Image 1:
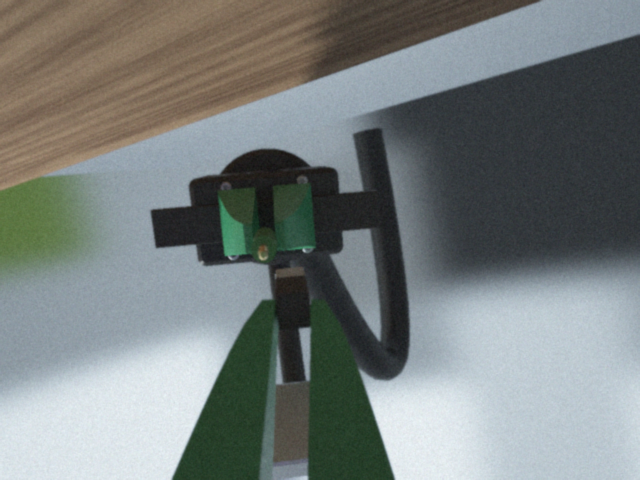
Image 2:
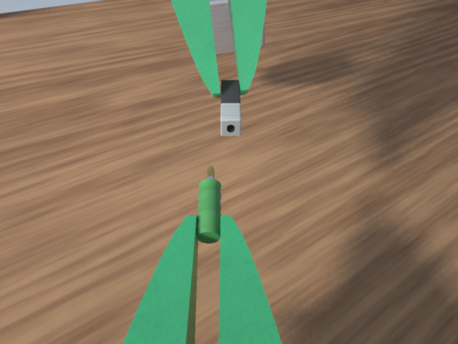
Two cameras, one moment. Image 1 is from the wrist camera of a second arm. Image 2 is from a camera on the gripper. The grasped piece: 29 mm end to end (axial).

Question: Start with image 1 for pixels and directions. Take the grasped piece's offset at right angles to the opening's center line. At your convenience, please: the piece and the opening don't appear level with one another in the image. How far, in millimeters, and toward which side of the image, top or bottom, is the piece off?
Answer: Toward the top, 5.3 mm
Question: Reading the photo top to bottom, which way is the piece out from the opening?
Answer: Toward the top
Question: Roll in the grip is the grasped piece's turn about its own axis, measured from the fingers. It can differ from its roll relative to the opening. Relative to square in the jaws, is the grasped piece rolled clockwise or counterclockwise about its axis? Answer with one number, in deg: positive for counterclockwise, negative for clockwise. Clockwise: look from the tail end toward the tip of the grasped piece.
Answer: 0
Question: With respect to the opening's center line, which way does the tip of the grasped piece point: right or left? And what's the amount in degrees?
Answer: 0°
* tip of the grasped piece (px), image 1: (263, 254)
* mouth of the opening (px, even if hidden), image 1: (291, 283)
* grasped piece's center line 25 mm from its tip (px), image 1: (265, 240)
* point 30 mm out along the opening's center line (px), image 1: (288, 260)
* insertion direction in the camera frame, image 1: [0.09, 0.17, -0.98]
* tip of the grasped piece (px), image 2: (210, 167)
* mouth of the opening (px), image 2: (230, 128)
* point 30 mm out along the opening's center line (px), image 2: (231, 194)
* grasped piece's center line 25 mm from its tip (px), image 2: (208, 228)
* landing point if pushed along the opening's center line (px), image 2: (211, 139)
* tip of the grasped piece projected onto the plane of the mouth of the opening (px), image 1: (261, 265)
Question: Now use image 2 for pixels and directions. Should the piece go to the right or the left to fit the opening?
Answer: It should go to the right.
